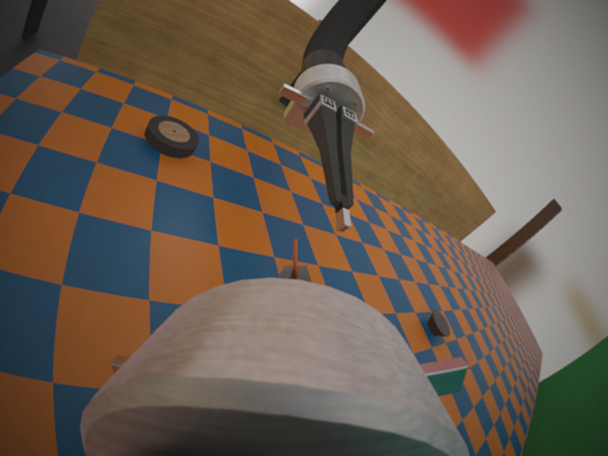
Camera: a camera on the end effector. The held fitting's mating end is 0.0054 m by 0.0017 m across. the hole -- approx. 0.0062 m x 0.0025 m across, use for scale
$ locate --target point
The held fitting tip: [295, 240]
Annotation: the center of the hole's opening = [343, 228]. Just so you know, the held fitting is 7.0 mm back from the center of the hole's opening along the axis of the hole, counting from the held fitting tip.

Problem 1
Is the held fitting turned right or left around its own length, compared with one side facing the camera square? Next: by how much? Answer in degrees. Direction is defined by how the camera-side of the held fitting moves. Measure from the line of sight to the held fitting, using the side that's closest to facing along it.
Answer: Unclear from this view: somewhere between 1.0 deg right and 58.0 deg right. I'd look again from closer, or from another side.

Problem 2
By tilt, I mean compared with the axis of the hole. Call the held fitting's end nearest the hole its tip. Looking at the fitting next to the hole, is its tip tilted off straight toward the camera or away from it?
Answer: Its tip is tilted off toward the camera.

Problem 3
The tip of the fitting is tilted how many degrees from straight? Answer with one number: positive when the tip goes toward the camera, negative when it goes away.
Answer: +6.1°

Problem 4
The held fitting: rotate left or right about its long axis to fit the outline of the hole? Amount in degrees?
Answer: Can't tell exactly from this view: somewhere between 17.0 deg left and 40.0 deg right. A closer look or another angle would help.

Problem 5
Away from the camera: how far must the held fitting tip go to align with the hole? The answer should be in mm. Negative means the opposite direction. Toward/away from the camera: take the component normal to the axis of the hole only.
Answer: -1.0

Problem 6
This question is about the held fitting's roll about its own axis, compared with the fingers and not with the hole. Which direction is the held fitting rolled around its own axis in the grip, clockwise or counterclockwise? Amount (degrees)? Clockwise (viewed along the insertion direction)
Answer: Hard to tell from this view: probably between 31.0 deg clockwise and 26.0 deg counterclockwise. A closer look or another angle would help.

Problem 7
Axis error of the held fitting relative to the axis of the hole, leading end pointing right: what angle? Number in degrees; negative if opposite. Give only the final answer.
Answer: 0.6

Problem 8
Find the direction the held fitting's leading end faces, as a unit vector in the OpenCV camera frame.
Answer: [-0.01, -0.90, 0.44]

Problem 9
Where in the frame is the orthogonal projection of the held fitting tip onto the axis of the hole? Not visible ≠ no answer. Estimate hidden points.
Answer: [344, 237]

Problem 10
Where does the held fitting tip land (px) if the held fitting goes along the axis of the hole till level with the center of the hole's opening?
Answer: [295, 232]

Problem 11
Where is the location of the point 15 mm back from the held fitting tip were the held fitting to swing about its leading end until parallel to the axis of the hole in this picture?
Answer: [295, 260]
